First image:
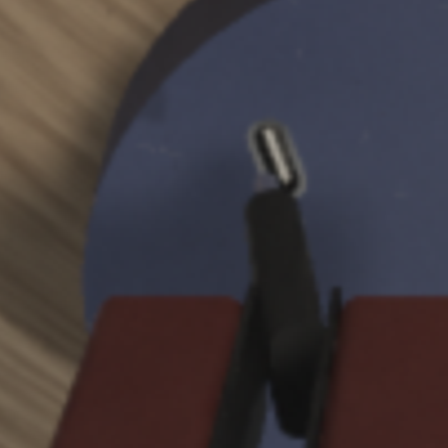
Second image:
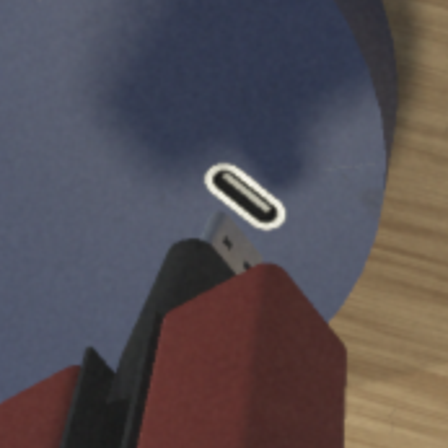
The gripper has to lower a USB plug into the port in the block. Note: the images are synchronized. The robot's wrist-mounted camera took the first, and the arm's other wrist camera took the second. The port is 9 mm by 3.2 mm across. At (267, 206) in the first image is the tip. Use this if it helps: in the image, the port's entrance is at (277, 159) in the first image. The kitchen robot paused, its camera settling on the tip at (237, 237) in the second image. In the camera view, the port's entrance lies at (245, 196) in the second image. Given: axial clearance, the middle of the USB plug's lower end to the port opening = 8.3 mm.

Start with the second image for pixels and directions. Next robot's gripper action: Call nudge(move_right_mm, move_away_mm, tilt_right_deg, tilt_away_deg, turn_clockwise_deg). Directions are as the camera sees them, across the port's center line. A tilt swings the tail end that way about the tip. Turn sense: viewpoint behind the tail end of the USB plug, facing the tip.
nudge(-0.3, 0.8, 5, -6, -14)
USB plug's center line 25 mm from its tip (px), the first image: (296, 355)
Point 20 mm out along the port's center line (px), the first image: (272, 270)
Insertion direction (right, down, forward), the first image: [-0.04, -0.39, 0.92]
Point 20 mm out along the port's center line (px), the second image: (212, 313)
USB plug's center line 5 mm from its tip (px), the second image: (224, 269)
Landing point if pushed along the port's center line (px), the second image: (249, 191)
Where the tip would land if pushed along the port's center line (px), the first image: (269, 162)
